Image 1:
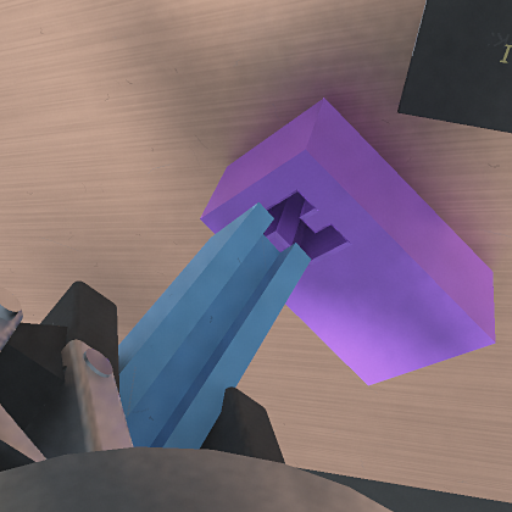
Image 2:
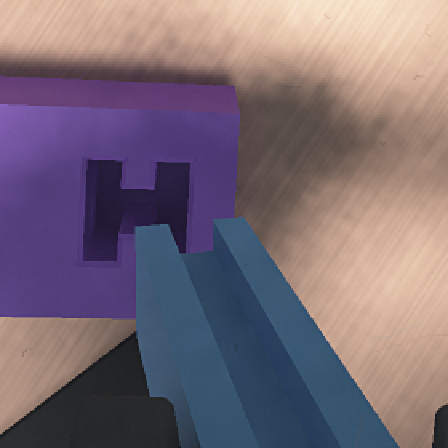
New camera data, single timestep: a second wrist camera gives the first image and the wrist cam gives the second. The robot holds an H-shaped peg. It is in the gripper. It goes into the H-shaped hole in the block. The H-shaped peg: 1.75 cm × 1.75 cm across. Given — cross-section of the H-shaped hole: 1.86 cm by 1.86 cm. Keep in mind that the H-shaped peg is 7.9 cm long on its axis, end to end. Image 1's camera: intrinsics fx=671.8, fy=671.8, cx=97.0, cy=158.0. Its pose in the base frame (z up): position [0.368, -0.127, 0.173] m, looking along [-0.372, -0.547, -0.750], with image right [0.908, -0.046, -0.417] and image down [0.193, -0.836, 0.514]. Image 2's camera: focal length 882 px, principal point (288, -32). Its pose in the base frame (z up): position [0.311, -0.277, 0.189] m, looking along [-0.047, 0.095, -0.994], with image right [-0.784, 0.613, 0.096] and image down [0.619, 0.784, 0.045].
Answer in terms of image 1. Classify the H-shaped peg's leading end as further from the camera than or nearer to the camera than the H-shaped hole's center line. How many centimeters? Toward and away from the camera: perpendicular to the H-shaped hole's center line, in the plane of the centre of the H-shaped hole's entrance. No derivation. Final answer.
0.84 cm nearer
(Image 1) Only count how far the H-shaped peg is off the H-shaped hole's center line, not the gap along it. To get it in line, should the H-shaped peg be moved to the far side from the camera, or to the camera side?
To the far side from the camera, 8.4 mm.
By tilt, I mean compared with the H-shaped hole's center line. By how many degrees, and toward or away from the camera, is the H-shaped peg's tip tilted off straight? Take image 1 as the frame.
5 degrees, away from the camera.
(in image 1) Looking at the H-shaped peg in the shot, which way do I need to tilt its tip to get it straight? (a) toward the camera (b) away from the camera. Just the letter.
a
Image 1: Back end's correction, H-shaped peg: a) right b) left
a
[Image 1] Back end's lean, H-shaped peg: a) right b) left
b
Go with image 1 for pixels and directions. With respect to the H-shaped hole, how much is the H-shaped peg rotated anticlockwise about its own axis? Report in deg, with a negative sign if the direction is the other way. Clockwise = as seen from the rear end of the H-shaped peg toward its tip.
4
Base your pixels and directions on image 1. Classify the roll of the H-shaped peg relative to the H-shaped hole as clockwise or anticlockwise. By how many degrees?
4 degrees anticlockwise
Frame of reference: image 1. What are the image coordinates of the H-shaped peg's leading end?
(259, 247)
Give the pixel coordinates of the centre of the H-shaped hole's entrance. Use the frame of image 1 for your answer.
(294, 234)
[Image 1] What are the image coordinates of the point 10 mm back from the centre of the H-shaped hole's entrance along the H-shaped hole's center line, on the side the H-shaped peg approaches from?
(286, 257)
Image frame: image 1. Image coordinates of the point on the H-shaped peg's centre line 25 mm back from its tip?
(217, 305)
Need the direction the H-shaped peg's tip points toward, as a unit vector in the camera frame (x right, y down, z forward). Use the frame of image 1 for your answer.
[0.53, -0.39, 0.75]
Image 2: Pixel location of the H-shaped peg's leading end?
(190, 274)
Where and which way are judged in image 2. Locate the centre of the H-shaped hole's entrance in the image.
(136, 213)
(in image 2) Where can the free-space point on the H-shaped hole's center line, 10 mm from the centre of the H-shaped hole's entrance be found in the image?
(131, 231)
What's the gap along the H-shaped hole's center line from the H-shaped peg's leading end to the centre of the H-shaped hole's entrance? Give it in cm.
1.95 cm
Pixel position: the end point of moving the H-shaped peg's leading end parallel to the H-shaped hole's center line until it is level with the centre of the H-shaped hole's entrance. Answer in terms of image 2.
(191, 232)
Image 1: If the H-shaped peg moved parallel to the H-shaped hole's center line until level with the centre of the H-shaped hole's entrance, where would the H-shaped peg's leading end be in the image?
(277, 201)
